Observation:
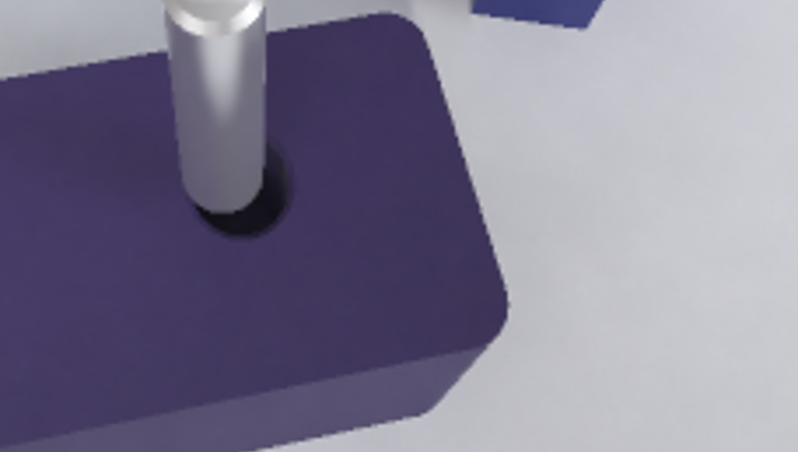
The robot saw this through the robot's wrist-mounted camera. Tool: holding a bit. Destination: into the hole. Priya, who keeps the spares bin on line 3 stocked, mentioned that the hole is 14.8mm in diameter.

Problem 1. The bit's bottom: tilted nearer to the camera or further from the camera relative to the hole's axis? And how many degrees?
nearer, 3°

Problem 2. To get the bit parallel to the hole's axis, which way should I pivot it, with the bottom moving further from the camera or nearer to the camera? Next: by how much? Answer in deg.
further, 3°

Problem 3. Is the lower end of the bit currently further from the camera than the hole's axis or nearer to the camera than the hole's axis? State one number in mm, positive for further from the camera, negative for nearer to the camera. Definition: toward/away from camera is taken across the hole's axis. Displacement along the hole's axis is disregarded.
-1

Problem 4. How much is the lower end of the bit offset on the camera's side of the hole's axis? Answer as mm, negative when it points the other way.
1

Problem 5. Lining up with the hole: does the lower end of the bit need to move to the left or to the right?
right

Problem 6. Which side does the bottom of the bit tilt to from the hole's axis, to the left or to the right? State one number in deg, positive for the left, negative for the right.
-2

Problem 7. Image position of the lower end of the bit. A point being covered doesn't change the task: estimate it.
[222, 174]

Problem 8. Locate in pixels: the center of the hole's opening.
[239, 180]

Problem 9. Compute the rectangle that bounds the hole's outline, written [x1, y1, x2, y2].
[189, 130, 289, 233]

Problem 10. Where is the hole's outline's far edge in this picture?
[242, 130]

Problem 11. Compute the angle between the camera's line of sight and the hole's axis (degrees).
17°

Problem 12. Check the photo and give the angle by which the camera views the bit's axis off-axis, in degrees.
21°

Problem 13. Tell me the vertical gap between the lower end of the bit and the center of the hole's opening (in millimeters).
7 mm

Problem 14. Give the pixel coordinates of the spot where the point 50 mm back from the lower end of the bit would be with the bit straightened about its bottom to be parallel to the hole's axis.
[230, 26]

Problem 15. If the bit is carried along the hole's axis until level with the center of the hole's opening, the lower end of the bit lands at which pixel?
[221, 189]

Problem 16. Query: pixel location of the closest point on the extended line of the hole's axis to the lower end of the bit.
[240, 165]

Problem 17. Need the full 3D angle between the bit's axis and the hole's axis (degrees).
4°
